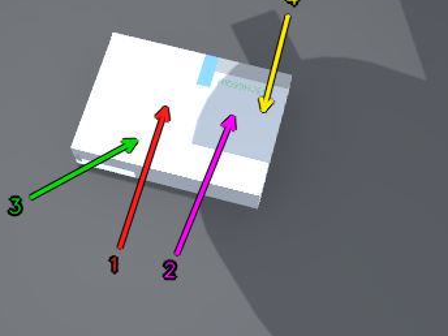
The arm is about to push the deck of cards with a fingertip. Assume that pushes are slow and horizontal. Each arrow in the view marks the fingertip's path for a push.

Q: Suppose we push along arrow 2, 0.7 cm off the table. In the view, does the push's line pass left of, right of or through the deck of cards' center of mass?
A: Right of it

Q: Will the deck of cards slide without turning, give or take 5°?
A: No
